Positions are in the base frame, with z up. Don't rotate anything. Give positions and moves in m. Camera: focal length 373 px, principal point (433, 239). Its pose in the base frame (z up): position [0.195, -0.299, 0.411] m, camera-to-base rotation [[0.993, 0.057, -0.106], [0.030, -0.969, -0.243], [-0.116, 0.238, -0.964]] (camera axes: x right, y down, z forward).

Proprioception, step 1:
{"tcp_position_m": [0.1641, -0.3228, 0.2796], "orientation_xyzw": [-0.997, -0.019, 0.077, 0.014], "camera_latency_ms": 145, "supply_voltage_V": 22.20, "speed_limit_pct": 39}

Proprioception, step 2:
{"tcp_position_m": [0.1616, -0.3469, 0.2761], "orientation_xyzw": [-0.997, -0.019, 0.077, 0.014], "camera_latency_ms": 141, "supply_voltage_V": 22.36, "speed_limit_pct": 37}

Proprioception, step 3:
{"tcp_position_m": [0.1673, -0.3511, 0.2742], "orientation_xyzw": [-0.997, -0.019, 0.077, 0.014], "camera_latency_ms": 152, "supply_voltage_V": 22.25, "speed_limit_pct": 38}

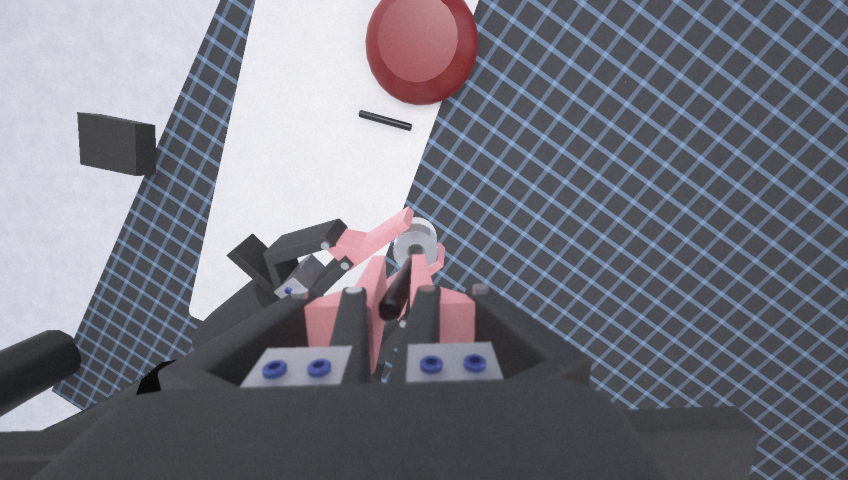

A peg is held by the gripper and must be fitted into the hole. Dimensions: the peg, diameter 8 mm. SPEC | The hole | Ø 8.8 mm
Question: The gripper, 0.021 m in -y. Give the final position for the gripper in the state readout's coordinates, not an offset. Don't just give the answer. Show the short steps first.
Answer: Now at [0.1673, -0.3511, 0.2742]
Move by [0.0000, -0.0210, 0.0000]
x: 0.1673 + 0.0000 = 0.1673
y: -0.3511 - 0.0210 = -0.3721
z: 0.2742 + 0.0000 = 0.2742
Answer: [0.1673, -0.3721, 0.2742]

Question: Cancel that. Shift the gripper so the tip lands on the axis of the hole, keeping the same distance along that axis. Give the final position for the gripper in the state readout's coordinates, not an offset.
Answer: [0.1675, -0.3549, 0.2737]

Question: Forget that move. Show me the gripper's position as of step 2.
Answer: [0.1616, -0.3469, 0.2761]
